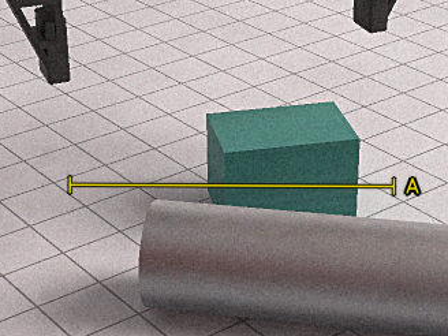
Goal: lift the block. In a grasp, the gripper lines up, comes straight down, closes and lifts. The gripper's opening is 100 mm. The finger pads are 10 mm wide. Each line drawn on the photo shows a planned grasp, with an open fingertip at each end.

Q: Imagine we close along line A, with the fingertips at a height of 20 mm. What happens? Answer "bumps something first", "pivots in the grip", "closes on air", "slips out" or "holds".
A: slips out
